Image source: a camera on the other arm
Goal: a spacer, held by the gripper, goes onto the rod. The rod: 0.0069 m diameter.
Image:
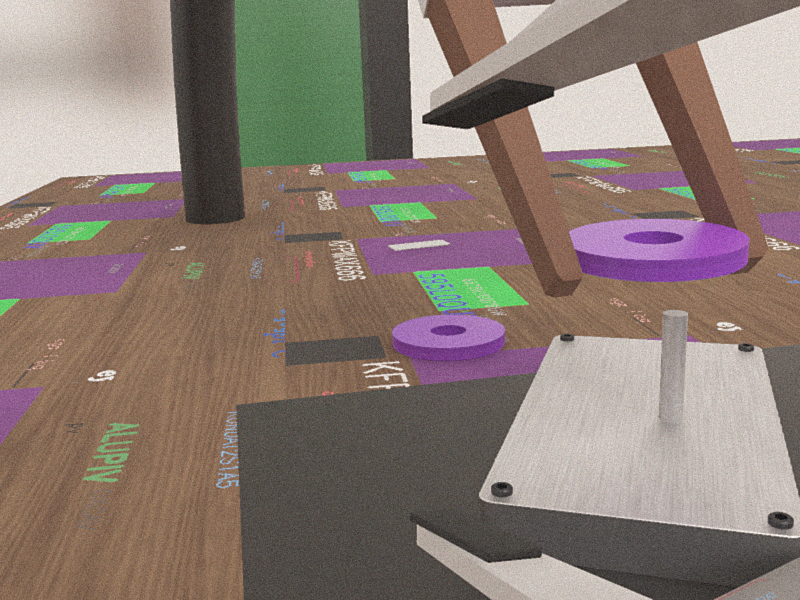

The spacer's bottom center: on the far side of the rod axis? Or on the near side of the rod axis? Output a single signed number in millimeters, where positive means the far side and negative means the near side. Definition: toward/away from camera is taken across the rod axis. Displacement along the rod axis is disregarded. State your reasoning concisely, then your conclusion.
Bottom at (652, 258), rod at (675, 313)
Gap along the axis ≈ 17.0 mm
Pushed straight on, it lands at (650, 316)
Its miss has a component of 4.3 px to the near side
Scale that way ≈ 0.96 px/mm
Offset = 4.3 / 0.96 = 4.5 mm
Answer: -4.5
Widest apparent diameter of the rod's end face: 25 px
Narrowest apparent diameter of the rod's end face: 6 px
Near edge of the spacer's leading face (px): (650, 282)
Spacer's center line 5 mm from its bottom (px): (653, 240)
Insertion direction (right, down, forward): [0.04, 0.97, 0.26]
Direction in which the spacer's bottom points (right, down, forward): [0.06, 0.96, 0.29]
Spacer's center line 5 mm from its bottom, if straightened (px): (653, 240)
